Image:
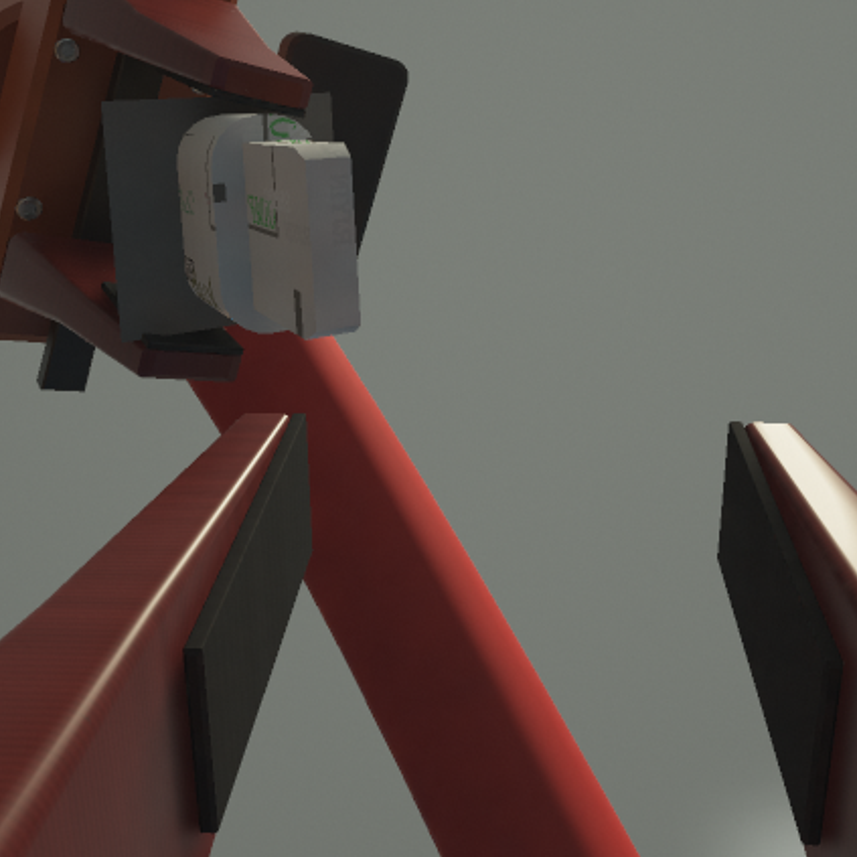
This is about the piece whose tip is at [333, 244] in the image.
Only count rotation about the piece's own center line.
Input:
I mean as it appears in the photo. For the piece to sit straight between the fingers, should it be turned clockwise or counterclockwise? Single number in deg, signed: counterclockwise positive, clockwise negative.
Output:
-16

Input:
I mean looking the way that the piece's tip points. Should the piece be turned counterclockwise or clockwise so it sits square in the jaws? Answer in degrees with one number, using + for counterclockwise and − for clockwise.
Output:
16

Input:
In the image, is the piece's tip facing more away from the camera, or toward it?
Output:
toward

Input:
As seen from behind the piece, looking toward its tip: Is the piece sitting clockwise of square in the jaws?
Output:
yes
